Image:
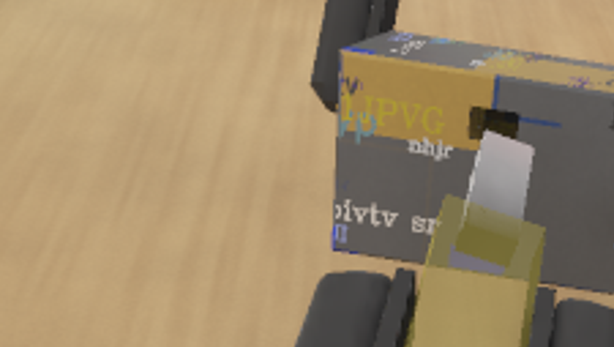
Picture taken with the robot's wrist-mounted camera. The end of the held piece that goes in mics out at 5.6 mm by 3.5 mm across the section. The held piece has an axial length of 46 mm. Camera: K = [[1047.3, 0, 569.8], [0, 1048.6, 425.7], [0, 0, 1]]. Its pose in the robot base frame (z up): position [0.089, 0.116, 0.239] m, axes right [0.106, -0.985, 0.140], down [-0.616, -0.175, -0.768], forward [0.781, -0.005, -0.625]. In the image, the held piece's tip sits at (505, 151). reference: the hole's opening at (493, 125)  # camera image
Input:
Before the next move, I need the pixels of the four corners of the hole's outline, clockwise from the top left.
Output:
(470, 105), (519, 113), (516, 146), (467, 138)

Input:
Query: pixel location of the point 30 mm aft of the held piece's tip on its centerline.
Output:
(470, 324)

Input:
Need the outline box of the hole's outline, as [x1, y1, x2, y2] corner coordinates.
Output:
[467, 105, 519, 146]

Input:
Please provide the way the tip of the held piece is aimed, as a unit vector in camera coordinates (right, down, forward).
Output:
[0.06, -0.71, 0.70]

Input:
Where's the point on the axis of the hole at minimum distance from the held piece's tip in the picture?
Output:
(478, 143)

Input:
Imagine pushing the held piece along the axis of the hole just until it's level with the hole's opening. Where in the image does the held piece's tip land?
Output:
(517, 132)

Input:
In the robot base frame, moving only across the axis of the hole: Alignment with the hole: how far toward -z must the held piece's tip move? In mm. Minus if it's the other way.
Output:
-0.3

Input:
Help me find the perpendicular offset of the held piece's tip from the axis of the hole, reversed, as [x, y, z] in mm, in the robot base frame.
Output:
[0.1, 3.0, 0.3]

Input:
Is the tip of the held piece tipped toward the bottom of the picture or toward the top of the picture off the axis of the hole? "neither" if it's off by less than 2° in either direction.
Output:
Up

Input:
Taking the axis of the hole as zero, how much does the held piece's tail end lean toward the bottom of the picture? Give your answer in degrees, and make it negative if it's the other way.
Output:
20

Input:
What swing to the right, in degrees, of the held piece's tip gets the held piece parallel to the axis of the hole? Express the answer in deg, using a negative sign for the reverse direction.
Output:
0

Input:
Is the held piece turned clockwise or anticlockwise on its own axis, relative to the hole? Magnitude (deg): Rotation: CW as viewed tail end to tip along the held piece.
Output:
Clockwise, 14°

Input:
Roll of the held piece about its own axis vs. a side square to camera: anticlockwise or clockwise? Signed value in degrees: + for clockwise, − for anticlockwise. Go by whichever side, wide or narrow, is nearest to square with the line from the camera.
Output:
8

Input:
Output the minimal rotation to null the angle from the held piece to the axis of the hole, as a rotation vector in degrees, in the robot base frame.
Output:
[-1, 20, -4]
